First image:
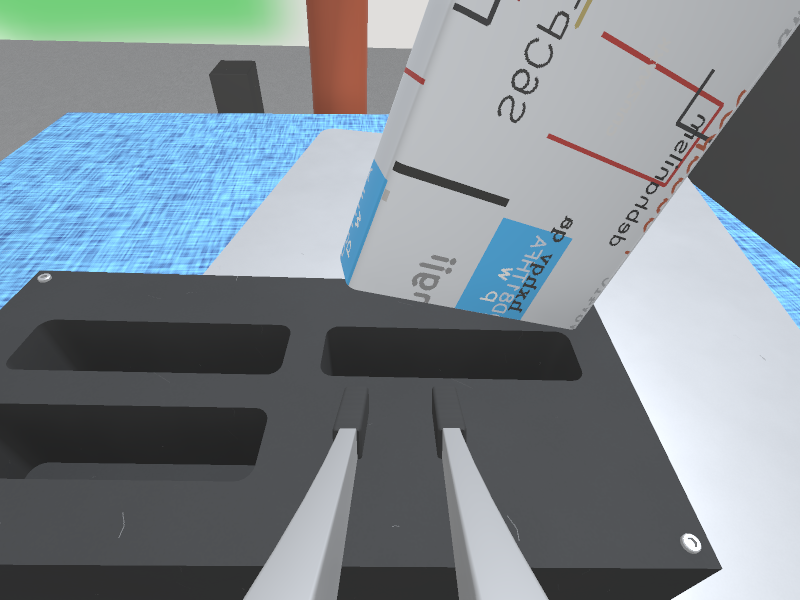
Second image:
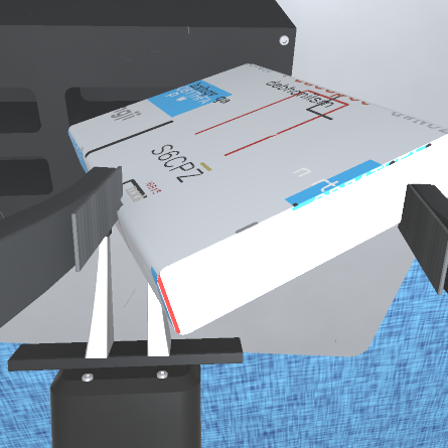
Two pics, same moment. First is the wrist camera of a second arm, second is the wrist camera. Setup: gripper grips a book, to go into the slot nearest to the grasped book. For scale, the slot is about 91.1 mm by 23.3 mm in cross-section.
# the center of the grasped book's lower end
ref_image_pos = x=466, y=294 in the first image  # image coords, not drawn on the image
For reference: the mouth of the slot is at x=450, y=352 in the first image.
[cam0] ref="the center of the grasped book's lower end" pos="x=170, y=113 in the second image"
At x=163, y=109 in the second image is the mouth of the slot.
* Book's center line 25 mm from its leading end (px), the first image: x=501, y=230
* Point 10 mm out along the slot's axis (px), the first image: x=453, y=333
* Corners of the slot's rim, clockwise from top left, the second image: x=63, y=87, x=258, y=86, x=255, y=129, x=70, y=132
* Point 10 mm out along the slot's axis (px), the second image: x=163, y=118
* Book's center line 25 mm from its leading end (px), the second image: x=191, y=128
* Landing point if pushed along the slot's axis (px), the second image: x=170, y=94
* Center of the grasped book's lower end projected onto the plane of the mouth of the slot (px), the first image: x=458, y=337

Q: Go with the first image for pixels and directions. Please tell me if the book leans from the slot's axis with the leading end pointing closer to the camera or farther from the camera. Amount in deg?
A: 14° closer

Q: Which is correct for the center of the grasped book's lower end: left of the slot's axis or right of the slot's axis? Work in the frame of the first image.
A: Right

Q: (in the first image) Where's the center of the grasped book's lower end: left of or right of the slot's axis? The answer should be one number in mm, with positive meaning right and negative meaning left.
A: 2

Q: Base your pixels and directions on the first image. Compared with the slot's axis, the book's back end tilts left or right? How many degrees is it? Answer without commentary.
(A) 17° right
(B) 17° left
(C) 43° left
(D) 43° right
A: A

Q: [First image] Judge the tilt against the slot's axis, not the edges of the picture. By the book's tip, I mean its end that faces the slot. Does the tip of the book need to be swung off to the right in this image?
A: Yes.

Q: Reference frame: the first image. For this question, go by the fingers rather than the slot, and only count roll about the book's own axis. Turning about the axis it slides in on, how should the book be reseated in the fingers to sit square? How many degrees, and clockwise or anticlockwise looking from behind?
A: 15 degrees clockwise

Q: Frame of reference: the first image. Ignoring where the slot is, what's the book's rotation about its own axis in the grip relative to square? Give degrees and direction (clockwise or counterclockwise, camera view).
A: 15° counterclockwise

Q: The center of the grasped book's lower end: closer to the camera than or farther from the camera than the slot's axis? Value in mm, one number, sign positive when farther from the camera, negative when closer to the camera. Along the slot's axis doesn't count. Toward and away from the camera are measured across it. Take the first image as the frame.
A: 8

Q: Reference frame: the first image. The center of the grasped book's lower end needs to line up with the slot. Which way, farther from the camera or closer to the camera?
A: Closer

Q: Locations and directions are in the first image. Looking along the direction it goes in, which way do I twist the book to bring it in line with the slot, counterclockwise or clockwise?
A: Twist it 13° clockwise.

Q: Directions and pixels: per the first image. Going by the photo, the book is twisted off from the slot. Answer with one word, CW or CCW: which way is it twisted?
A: CCW
